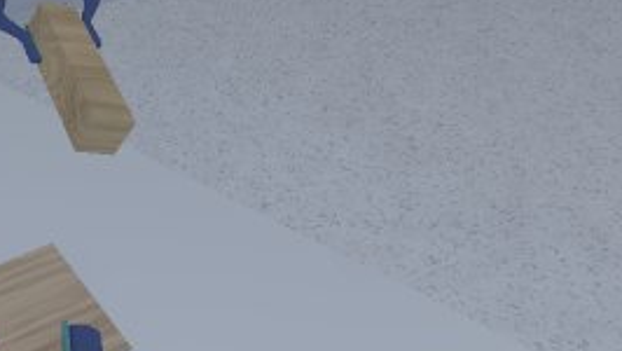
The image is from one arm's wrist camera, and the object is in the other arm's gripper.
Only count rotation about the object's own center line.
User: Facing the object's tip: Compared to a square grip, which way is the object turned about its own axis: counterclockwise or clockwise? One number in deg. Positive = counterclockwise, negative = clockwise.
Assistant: -27
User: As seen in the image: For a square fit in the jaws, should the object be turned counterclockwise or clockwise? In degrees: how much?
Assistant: Counterclockwise, 27°
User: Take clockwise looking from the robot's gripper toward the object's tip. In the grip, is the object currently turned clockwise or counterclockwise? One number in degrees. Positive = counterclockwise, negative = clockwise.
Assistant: 27
